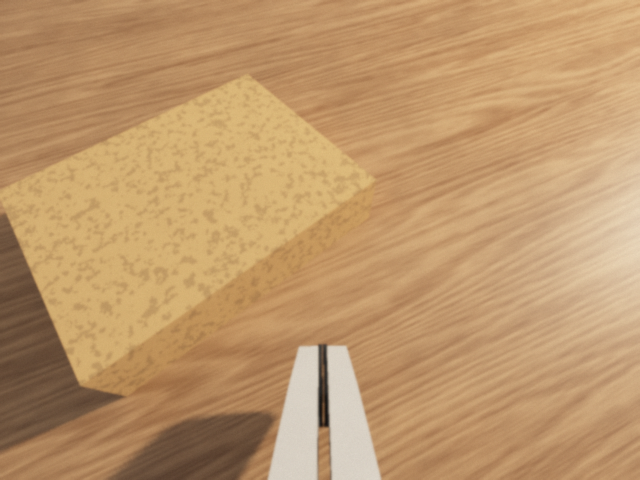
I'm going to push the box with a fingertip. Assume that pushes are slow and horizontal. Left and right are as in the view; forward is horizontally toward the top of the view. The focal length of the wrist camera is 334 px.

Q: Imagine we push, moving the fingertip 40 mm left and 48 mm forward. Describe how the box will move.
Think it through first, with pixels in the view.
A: The push goes from (322, 358) to (217, 227).
In the view, it goes mostly up.
The center of mass is at (198, 205). Projected to the push's height, it's at (196, 201).
The push's line passes through the center of mass.
Pushing up, through the center of mass, slides it with almost no turn.
Answer: It slides along with almost no turn.
